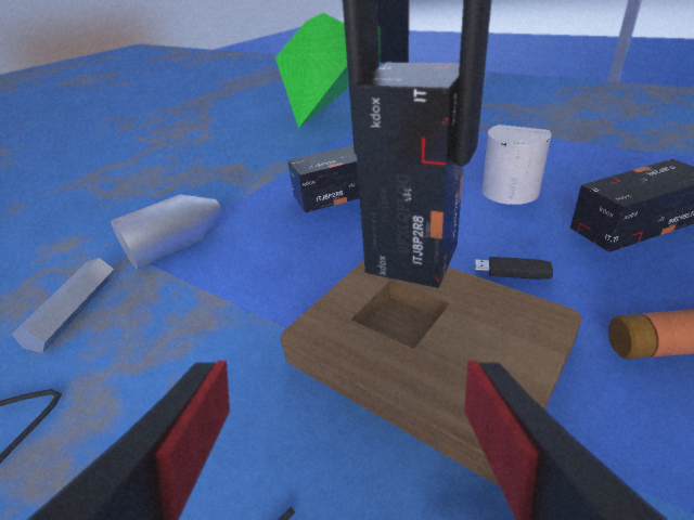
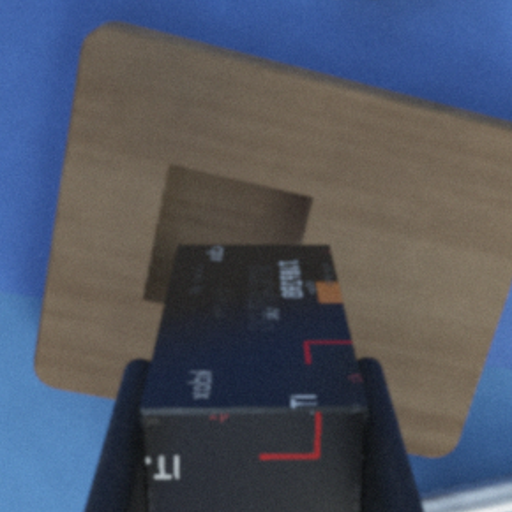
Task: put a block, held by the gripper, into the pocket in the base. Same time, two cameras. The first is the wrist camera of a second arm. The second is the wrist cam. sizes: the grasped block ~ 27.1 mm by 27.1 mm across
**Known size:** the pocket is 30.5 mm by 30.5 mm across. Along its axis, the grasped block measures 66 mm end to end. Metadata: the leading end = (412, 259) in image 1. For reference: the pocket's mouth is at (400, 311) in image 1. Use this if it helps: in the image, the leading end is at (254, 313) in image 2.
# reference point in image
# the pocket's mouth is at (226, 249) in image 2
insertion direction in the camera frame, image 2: [-0.10, -0.40, 0.91]
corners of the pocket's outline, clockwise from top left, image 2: (168, 163), (313, 197), (280, 328), (142, 300)
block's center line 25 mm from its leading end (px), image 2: (255, 369)
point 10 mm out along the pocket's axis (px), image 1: (400, 293)
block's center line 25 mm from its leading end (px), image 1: (412, 200)
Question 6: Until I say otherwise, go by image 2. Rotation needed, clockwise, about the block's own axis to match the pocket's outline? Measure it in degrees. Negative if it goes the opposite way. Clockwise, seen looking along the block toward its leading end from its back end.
13
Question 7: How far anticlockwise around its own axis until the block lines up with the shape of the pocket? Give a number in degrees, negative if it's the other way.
-13
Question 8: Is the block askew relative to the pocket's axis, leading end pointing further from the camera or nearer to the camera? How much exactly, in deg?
0°
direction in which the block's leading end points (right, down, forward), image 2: [-0.10, -0.40, 0.91]
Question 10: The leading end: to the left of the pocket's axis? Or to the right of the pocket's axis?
right
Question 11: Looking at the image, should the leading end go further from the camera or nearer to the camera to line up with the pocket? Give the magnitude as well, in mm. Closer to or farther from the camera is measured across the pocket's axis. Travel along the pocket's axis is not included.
2.4 mm nearer
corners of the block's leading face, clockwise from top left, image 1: (391, 236), (455, 246), (437, 288), (367, 273)
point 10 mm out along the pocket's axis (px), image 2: (225, 264)
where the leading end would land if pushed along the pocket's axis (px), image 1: (412, 318)
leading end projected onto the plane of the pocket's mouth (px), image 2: (254, 261)
